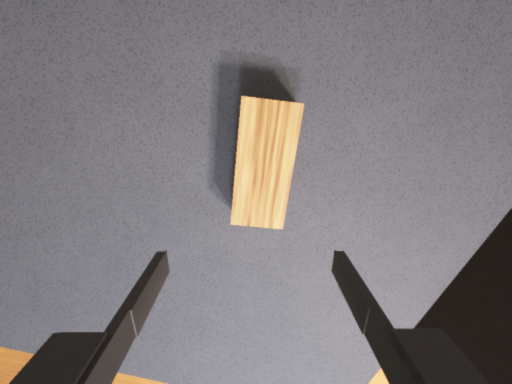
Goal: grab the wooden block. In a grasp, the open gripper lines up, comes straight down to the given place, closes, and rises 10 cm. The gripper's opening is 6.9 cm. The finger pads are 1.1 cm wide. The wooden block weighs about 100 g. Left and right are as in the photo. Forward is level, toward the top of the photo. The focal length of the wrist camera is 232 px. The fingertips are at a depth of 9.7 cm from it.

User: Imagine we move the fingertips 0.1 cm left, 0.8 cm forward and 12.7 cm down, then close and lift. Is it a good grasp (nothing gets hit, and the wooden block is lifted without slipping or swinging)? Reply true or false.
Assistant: false
